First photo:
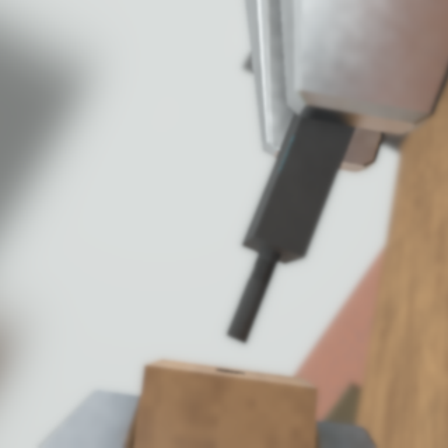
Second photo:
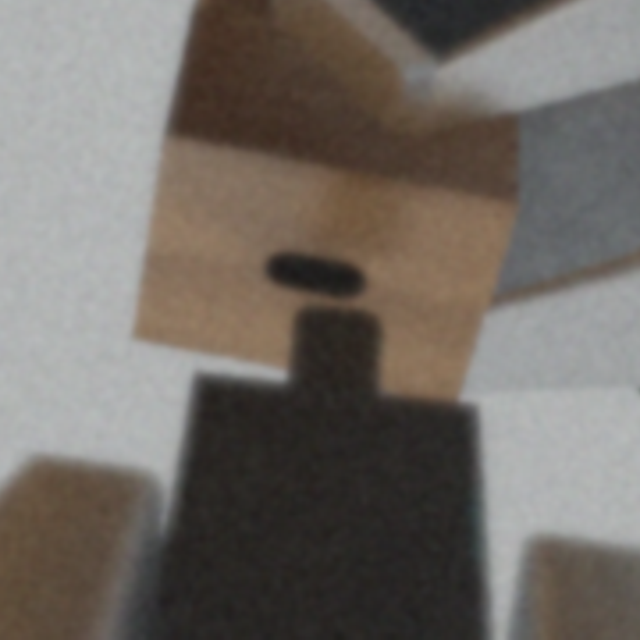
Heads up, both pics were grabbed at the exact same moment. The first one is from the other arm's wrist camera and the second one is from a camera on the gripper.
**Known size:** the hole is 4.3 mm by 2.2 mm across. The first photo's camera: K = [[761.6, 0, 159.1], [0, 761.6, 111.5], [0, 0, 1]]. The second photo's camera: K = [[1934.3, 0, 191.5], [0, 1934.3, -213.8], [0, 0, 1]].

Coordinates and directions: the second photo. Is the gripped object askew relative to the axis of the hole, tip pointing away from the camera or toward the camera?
away
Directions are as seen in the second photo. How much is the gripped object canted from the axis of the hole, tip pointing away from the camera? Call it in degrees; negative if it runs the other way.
16
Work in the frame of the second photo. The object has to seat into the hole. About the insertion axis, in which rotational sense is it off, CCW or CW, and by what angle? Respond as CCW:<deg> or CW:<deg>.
CCW:5
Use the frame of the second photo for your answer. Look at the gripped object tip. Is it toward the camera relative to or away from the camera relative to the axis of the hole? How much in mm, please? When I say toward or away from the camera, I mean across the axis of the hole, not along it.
0.1 mm toward
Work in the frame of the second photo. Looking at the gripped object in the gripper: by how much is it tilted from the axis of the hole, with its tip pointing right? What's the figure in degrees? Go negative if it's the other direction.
-1
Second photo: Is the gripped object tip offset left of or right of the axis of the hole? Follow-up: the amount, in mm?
1.2 mm right
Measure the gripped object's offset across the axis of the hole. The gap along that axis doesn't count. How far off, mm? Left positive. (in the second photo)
-1.2 mm
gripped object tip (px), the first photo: (235, 340)
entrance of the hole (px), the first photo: (230, 371)
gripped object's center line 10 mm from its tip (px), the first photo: (280, 227)
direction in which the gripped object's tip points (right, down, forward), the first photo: [-0.40, 0.89, -0.22]
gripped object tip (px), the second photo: (337, 323)
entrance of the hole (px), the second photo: (315, 275)
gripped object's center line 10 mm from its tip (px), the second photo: (328, 472)
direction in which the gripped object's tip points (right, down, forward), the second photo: [0.11, -0.28, 0.95]
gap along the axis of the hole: 2.5 mm
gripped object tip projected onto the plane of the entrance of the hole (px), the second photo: (342, 278)
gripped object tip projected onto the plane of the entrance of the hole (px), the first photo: (232, 372)
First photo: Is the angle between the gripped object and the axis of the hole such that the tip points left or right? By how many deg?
17° left
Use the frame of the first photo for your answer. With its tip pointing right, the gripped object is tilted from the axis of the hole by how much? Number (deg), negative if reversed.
-17
